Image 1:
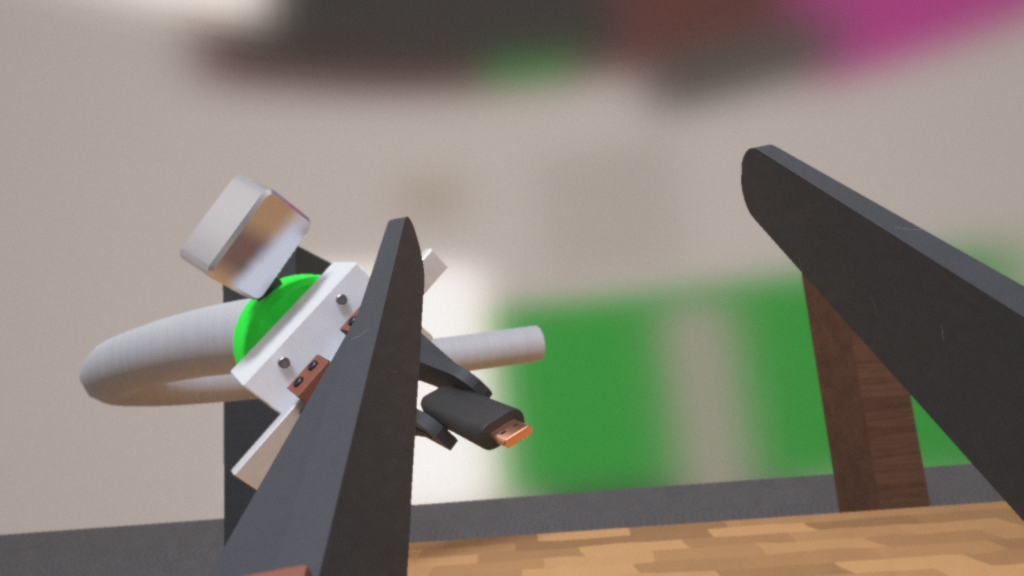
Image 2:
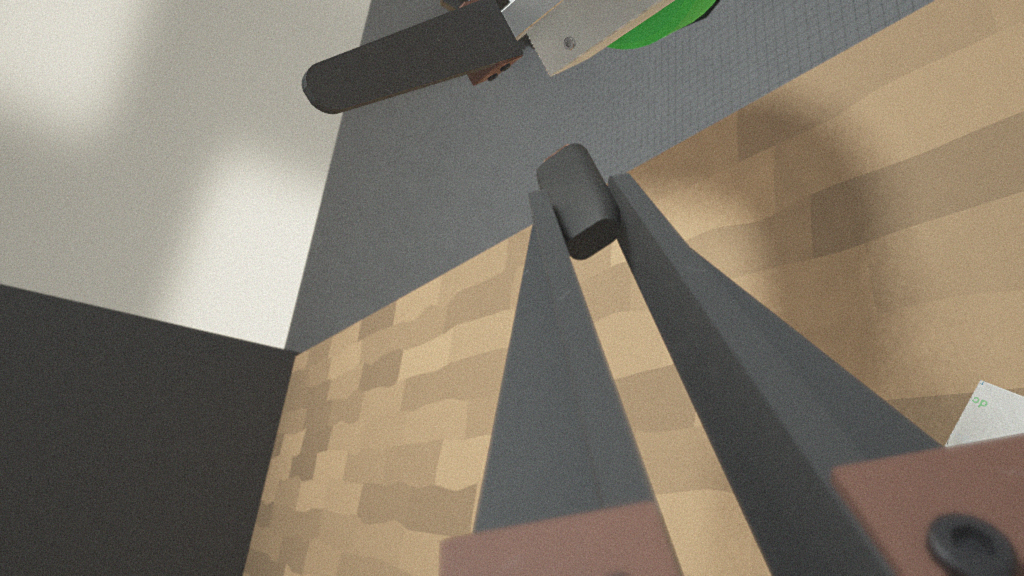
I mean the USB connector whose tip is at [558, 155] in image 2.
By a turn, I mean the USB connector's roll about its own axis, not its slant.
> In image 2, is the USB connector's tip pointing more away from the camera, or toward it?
Away
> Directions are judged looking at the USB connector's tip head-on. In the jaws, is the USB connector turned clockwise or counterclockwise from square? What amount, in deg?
Clockwise, 26°
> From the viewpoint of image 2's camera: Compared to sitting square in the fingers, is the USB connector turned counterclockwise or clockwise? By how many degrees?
Counterclockwise, 26°
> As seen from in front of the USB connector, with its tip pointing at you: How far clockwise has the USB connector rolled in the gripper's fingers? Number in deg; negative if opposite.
26
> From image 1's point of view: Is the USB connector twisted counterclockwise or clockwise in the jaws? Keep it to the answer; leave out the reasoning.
Clockwise
